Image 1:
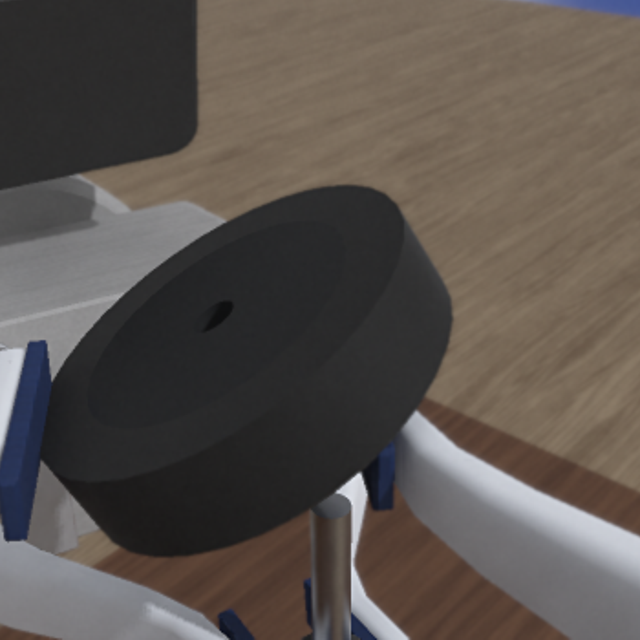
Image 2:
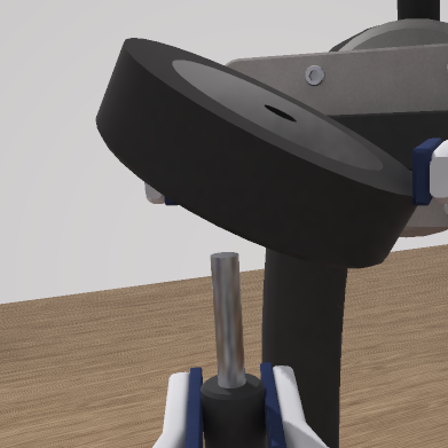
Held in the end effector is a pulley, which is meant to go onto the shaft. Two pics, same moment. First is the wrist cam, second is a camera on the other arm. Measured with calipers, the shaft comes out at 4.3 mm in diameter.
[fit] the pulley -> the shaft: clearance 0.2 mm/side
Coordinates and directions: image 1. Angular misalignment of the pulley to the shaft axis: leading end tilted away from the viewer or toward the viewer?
away
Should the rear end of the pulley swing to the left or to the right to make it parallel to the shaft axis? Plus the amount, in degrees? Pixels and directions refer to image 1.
29° right
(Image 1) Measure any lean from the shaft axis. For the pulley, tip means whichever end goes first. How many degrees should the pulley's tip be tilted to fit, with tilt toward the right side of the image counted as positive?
-29°
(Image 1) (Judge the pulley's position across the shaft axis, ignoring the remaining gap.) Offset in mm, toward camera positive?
-4 mm
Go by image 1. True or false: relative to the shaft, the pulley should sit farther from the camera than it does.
False
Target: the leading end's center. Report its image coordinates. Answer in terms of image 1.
[268, 393]
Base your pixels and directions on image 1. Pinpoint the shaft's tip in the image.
[330, 505]
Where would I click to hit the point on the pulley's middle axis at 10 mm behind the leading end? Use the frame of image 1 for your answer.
[216, 320]
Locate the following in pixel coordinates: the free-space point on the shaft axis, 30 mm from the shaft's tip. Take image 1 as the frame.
[329, 235]
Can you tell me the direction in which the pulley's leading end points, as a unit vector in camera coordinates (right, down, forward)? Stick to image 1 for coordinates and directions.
[0.52, 0.78, 0.35]
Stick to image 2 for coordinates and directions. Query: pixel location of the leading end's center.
[246, 184]
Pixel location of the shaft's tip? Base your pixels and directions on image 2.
[224, 255]
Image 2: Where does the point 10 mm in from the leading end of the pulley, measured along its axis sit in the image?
[278, 117]
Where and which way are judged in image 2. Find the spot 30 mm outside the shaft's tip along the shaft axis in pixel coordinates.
[211, 41]
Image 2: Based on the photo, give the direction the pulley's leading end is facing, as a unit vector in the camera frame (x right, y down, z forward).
[-0.43, 0.83, 0.37]
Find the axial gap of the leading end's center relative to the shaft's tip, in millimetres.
11
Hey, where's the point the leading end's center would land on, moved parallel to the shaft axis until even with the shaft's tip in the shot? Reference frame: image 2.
[249, 263]
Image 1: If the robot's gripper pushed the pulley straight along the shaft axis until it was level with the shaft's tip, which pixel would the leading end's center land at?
[271, 481]
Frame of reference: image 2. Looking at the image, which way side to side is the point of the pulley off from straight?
Left
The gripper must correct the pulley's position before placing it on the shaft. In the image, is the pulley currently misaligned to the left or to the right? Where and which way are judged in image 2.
To the right
